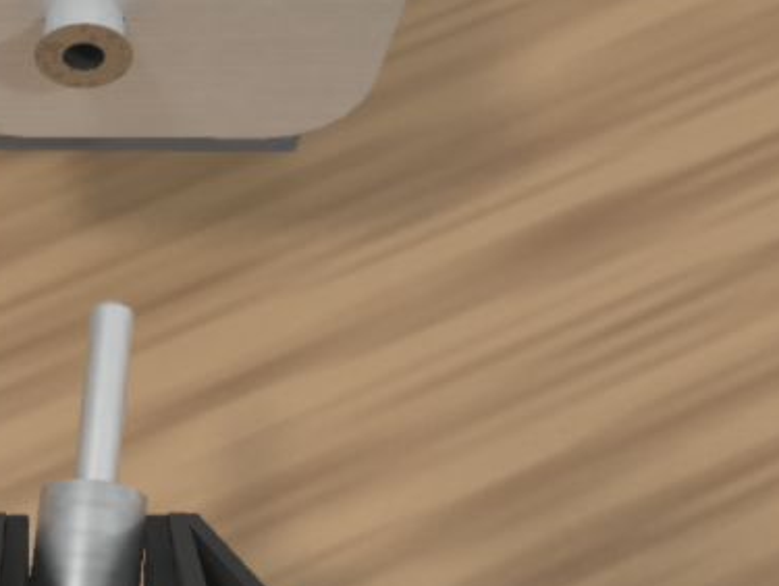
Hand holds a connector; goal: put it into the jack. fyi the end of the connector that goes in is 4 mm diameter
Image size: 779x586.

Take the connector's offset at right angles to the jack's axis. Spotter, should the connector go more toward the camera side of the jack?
No

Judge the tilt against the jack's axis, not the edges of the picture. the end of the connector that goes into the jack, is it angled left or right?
right

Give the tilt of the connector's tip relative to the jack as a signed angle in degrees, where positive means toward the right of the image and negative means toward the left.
+6°

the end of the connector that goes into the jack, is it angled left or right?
right

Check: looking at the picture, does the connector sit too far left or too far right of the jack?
Too far right

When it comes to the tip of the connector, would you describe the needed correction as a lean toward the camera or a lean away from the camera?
Away
